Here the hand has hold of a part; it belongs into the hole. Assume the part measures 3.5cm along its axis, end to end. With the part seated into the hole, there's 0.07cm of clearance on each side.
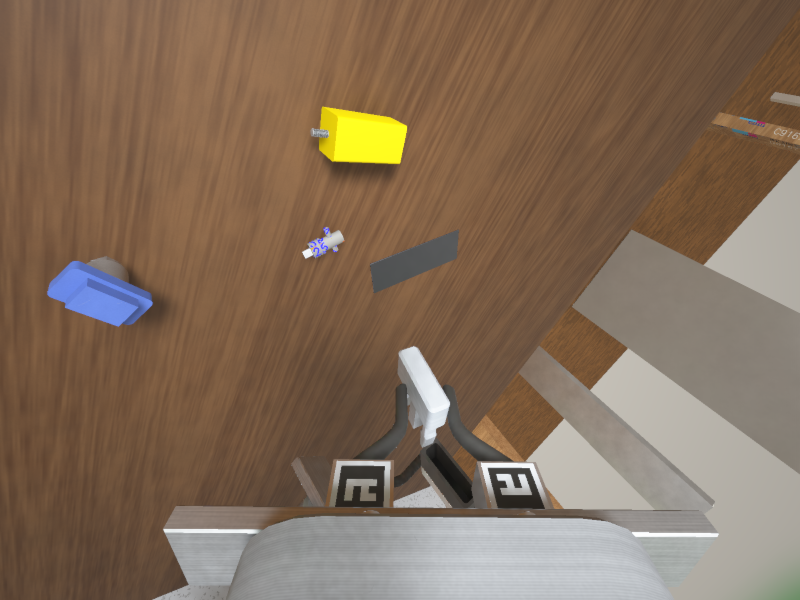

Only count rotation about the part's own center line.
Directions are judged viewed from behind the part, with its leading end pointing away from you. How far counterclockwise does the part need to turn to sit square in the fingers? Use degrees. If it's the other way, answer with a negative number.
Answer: -24
